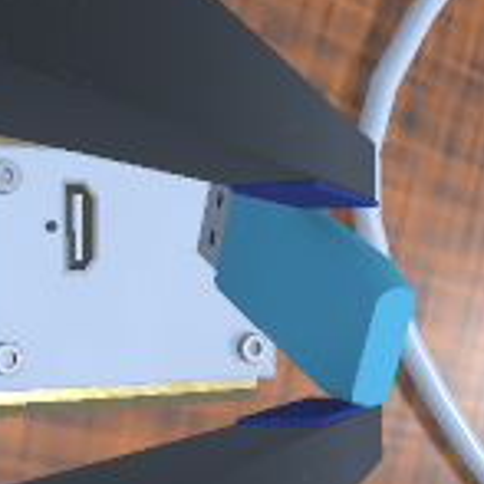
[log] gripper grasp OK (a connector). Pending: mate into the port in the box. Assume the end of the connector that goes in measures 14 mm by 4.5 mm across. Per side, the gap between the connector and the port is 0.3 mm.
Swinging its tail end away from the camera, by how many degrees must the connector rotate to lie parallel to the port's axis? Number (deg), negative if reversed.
+6
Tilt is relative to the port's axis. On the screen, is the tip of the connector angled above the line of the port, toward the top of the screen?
Yes
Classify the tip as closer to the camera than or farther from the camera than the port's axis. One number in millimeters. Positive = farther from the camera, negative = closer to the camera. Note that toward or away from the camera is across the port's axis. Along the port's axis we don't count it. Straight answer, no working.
+12.0
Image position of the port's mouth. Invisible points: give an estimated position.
(80, 227)
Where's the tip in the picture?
(216, 209)
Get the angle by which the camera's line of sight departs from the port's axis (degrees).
22°
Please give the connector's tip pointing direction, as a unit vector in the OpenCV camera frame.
[-0.55, -0.42, 0.73]
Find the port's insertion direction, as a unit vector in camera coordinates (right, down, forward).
[-0.61, 0.03, 0.79]
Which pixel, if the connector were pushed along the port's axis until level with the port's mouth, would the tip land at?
(144, 222)
